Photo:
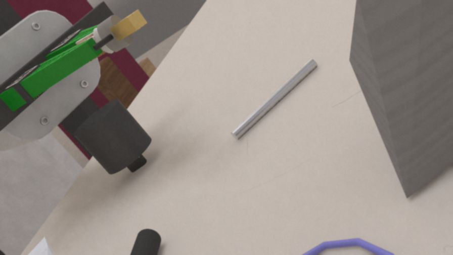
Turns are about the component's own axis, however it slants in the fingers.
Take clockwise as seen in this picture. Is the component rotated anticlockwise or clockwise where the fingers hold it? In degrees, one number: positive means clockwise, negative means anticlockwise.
5
